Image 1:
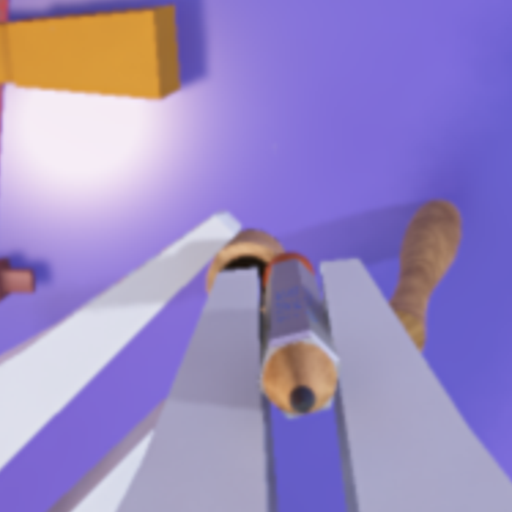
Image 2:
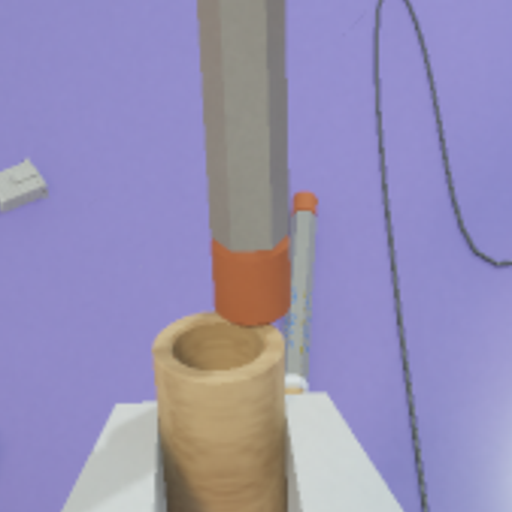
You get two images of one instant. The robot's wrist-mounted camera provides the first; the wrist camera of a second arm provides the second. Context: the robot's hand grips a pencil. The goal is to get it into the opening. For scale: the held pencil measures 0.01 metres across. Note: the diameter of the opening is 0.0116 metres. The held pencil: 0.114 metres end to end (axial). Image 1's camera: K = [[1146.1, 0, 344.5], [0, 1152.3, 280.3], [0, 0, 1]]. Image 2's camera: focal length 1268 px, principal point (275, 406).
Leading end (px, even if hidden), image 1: (289, 275)
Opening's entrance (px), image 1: (247, 283)
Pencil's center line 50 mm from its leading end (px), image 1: (293, 313)
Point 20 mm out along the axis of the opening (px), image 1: (245, 297)
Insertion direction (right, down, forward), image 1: [-0.06, -0.12, 0.99]
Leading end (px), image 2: (252, 311)
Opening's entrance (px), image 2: (218, 343)
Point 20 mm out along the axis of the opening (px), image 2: (209, 201)
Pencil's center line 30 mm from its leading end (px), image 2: (244, 94)
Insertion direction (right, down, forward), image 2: [0.02, 0.81, 0.58]
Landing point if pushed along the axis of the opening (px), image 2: (252, 312)
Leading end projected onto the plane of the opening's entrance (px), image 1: (289, 275)
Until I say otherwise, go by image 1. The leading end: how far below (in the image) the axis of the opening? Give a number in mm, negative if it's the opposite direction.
-1.5
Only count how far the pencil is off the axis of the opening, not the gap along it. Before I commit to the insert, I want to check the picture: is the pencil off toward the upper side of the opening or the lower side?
It's off toward the upper side in the picture.
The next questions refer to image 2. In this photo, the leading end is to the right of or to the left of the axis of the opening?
Right
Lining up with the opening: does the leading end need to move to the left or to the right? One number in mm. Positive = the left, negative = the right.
4.7
